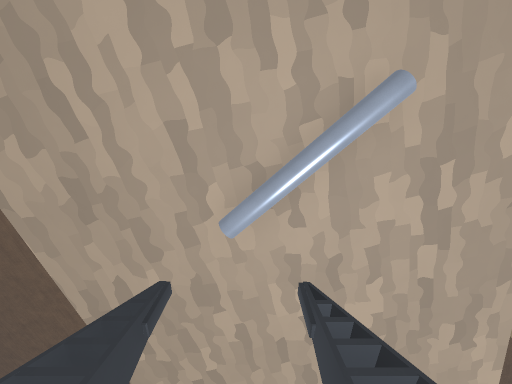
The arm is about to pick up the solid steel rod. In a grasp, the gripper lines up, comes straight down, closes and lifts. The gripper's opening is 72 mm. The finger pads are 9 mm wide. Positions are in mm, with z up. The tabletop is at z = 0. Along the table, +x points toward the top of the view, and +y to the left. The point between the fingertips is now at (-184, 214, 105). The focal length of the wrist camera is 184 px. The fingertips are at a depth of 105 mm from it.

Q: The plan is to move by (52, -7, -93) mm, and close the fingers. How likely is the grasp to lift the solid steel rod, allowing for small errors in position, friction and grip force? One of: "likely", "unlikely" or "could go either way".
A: unlikely

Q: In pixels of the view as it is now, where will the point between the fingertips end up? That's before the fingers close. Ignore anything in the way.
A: (249, 167)

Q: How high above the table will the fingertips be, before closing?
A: 13 mm
